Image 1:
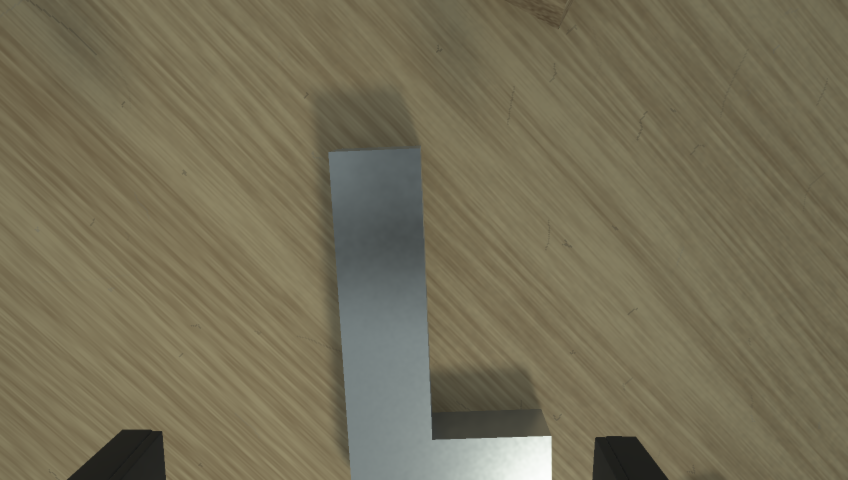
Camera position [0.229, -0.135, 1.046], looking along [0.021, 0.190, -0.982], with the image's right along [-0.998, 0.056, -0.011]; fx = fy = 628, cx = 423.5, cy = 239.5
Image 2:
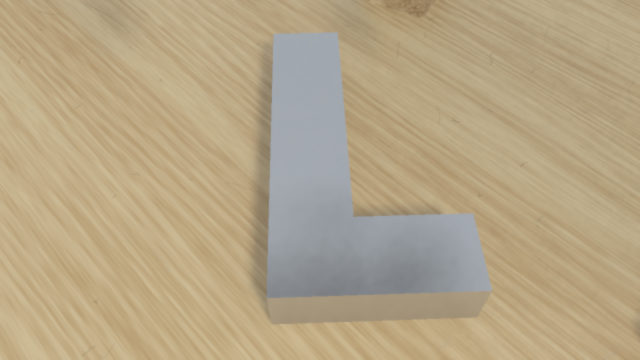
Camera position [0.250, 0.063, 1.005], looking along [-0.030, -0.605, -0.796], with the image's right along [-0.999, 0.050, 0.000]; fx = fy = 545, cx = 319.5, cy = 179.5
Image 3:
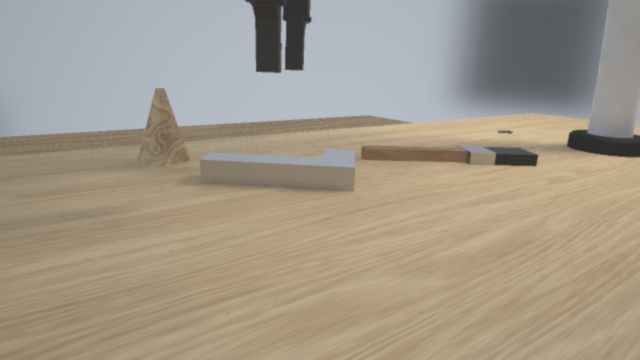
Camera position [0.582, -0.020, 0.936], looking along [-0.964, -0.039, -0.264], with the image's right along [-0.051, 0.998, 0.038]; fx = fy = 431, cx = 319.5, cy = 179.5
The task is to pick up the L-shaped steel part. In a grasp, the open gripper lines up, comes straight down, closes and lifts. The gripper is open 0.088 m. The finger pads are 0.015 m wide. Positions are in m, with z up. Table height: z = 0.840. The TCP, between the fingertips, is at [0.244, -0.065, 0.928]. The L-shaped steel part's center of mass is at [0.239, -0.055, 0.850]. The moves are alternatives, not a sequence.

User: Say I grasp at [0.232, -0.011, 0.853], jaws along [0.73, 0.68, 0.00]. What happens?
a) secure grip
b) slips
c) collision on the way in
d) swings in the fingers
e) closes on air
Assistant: d

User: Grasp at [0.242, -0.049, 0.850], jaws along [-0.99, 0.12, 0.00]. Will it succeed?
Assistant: Yes

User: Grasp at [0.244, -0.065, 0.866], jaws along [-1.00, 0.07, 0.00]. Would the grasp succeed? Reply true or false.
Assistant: false

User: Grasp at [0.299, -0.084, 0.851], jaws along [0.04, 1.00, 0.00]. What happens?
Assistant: The fingers miss it, and close on air.

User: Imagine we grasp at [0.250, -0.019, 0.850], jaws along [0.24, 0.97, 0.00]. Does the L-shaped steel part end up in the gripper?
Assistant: No.

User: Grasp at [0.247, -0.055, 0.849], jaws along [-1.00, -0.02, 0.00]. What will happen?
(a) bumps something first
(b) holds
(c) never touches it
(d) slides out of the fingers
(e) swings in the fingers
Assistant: b

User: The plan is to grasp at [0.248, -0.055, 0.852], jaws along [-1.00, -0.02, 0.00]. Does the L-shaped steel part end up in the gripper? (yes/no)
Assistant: yes

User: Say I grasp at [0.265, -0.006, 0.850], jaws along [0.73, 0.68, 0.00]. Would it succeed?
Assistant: No.

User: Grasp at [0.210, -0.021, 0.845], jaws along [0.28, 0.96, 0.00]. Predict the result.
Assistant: It swings in the fingers, since they grip too far from its center of mass.
